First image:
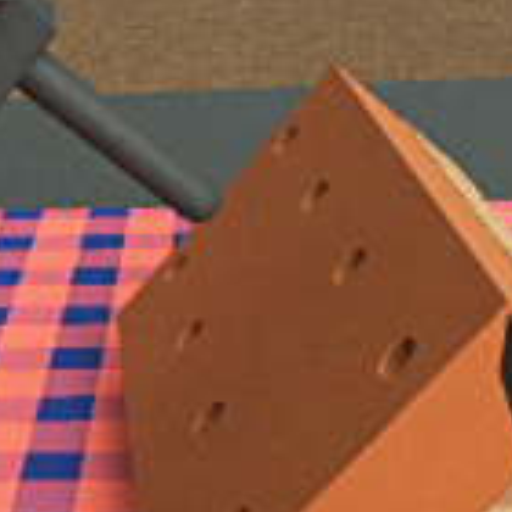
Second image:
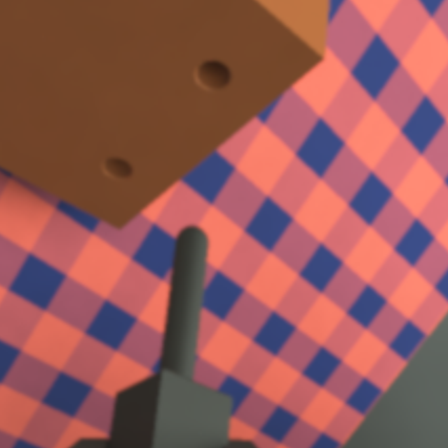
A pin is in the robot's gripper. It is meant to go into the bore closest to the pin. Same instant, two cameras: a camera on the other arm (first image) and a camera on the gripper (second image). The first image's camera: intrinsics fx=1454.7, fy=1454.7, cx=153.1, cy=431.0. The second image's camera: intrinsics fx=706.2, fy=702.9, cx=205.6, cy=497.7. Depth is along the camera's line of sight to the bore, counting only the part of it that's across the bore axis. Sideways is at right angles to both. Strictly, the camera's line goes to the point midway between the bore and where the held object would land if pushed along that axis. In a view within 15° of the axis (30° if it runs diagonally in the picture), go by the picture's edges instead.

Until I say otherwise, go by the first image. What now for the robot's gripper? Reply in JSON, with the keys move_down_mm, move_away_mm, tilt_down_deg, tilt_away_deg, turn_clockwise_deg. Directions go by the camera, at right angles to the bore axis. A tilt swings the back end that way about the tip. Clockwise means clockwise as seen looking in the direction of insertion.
{"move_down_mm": -0.1, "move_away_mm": -0.1, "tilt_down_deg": 0, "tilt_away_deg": 0, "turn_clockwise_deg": 0}
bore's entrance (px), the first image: x=397, y=356
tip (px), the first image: x=215, y=213
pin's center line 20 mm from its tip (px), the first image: x=84, y=111
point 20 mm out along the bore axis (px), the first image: x=281, y=265
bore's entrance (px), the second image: x=213, y=76
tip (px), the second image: x=194, y=228
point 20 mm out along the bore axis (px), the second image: x=201, y=173
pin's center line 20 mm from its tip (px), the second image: x=180, y=340
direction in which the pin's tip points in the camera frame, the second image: [0.10, -0.96, 0.25]
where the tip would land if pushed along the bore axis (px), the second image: x=212, y=76
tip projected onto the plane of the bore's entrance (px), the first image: x=396, y=356
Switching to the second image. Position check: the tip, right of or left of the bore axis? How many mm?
0 mm
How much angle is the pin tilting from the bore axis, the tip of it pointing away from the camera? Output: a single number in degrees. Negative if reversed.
0
